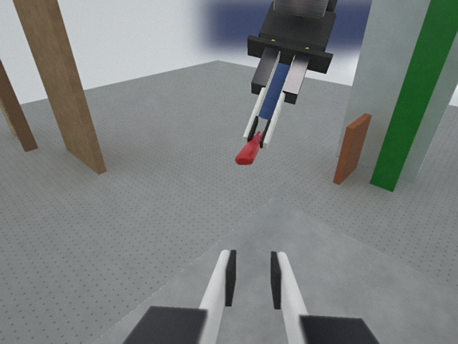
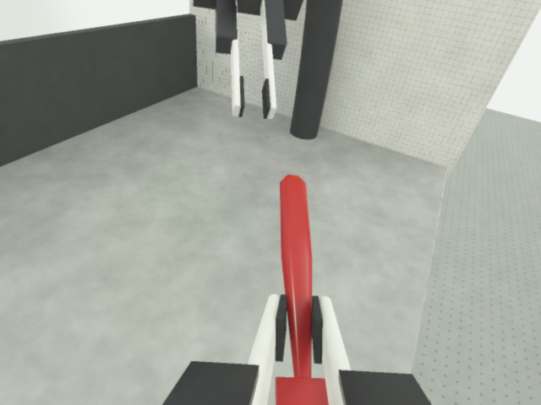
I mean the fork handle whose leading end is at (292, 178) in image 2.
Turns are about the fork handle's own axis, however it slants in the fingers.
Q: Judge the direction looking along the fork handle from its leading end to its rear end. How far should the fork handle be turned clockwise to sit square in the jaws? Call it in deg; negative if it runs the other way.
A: 15

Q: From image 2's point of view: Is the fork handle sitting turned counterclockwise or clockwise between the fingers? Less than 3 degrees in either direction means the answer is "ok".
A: Clockwise

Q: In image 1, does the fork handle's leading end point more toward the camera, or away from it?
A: Toward

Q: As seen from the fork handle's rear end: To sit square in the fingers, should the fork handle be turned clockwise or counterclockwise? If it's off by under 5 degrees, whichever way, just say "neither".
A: Counterclockwise
